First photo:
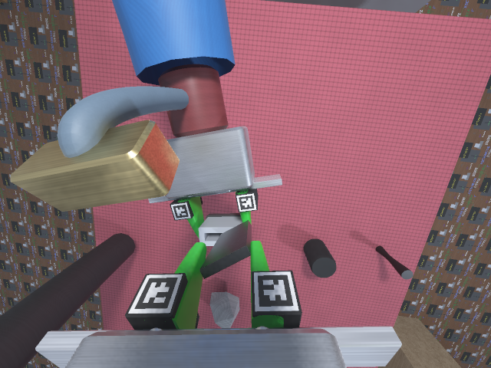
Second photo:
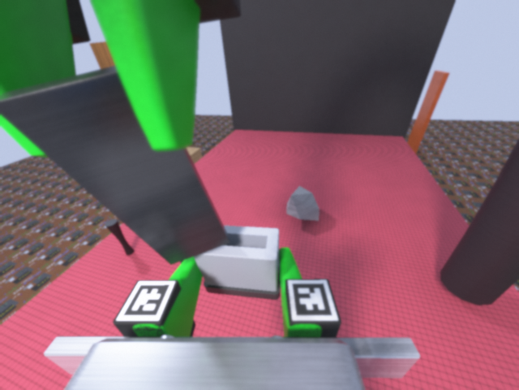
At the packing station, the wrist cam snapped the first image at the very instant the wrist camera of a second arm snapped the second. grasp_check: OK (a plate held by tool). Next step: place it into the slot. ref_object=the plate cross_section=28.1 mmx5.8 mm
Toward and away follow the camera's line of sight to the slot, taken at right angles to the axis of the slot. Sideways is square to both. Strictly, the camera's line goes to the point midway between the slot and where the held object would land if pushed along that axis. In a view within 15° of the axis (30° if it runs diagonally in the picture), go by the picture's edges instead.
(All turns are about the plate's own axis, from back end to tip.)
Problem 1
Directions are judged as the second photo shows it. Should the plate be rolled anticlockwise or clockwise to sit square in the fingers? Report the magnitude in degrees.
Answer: Clockwise, 25.4 deg
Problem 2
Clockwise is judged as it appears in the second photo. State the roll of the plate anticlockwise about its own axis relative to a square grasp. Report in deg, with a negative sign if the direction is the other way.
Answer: +25.4
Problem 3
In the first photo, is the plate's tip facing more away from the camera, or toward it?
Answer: Away
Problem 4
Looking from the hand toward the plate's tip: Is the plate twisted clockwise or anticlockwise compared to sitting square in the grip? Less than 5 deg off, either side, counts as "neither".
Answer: Anticlockwise
